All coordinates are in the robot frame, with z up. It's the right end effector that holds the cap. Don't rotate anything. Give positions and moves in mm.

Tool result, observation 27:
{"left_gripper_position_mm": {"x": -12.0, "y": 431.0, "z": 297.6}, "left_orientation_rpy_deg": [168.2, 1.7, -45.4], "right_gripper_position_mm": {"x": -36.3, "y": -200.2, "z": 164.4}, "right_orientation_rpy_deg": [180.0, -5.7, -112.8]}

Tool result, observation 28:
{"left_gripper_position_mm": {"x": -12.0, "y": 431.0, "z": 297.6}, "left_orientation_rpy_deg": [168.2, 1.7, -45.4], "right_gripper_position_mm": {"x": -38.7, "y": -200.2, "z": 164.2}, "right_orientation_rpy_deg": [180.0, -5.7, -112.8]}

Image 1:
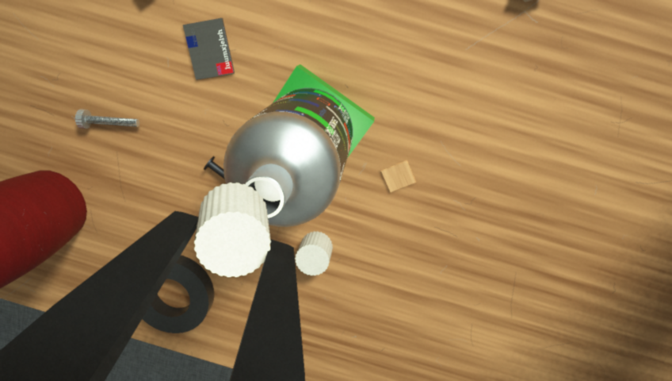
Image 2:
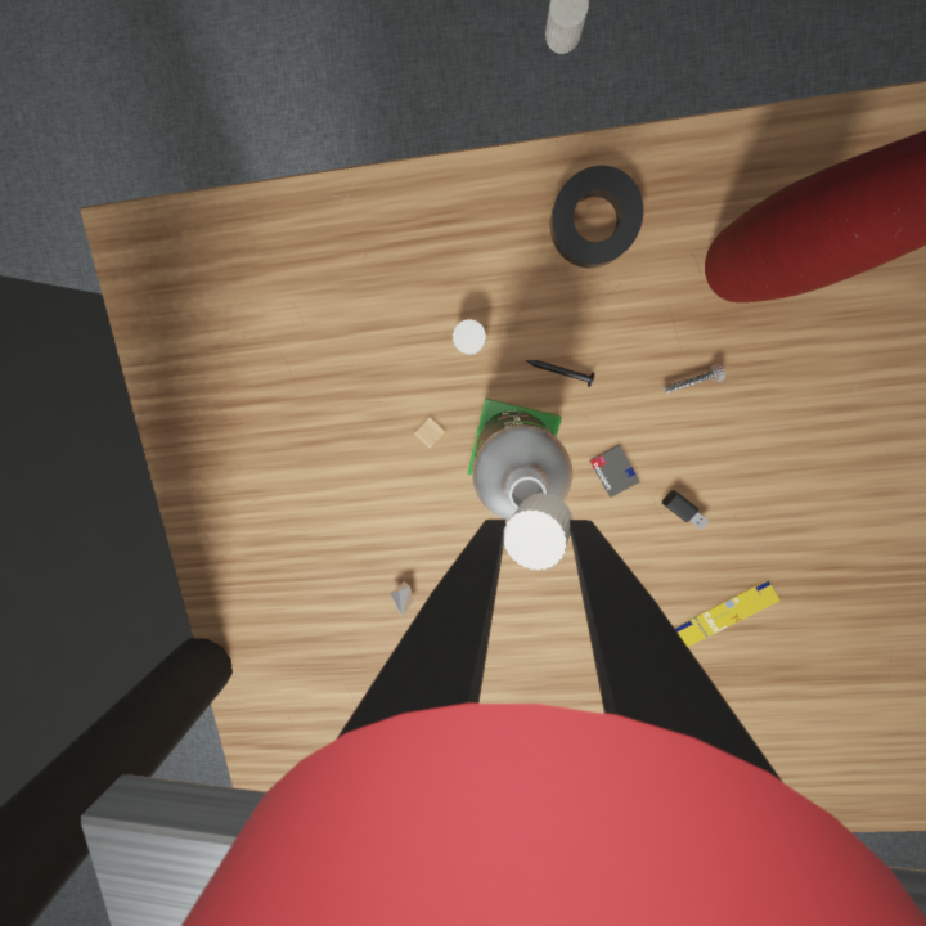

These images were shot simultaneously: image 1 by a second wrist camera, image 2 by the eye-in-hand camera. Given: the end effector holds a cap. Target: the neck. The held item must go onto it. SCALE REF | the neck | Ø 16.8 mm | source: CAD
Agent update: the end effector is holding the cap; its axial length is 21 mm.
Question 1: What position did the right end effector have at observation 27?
{"x": -36.3, "y": -200.2, "z": 164.4}
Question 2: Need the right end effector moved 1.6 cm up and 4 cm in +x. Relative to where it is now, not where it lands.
{"x": 40.0, "y": 0.0, "z": 16.0}
